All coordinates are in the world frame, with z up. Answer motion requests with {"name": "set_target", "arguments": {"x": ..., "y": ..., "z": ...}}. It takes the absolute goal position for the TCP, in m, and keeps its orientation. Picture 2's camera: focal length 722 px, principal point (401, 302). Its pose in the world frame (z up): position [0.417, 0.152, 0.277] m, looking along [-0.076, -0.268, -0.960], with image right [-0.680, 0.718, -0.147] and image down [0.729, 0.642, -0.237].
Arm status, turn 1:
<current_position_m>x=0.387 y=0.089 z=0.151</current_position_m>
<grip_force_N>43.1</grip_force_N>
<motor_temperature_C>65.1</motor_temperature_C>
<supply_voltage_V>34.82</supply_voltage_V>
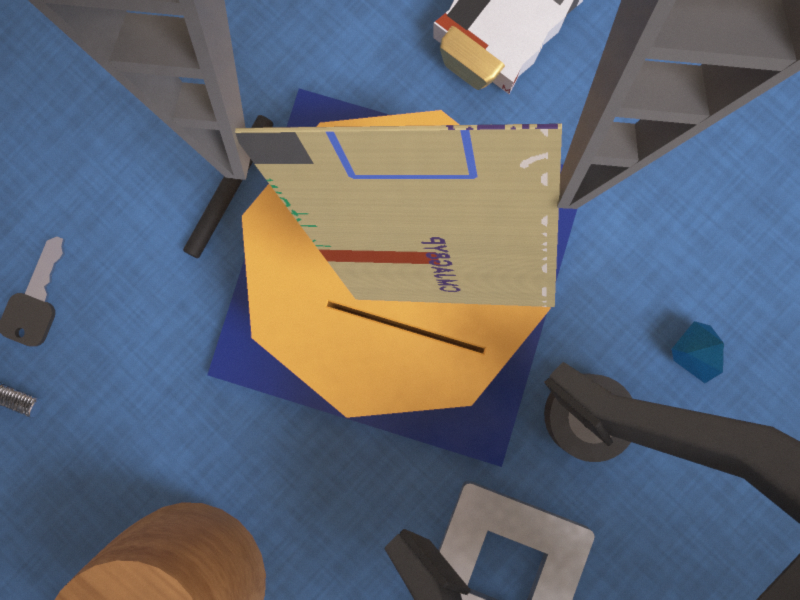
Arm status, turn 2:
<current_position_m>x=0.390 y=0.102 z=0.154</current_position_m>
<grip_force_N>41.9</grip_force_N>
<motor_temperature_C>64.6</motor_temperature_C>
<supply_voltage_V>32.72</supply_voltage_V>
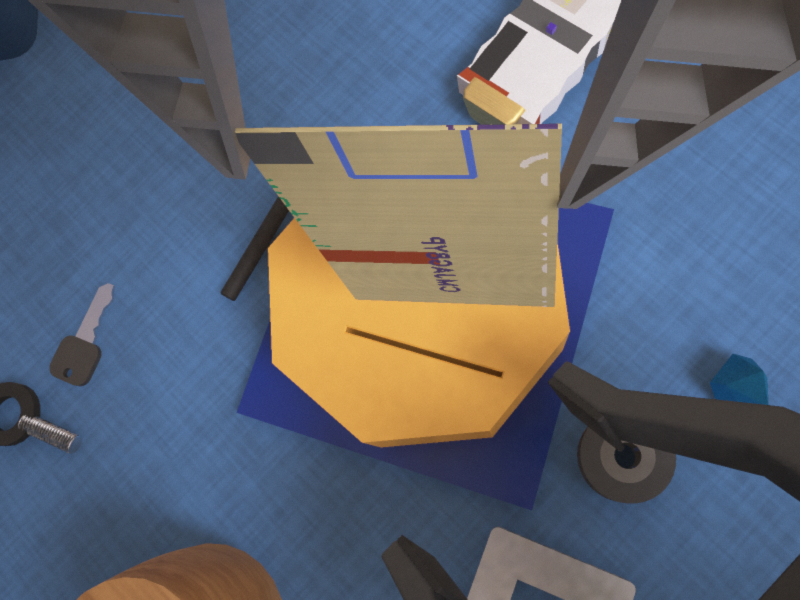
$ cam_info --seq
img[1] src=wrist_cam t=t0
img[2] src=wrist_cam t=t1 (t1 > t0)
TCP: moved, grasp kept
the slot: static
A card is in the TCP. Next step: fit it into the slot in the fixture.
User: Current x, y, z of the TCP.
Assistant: x=0.390 y=0.102 z=0.154
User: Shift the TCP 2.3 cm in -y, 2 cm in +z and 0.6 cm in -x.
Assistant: {"name": "set_target", "arguments": {"x": 0.384, "y": 0.079, "z": 0.174}}
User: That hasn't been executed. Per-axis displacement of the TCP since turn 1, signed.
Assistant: x=0.003 y=0.013 z=0.003
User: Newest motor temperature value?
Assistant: 64.6 C
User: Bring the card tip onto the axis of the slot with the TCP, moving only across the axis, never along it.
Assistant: {"name": "set_target", "arguments": {"x": 0.403, "y": 0.095, "z": 0.154}}
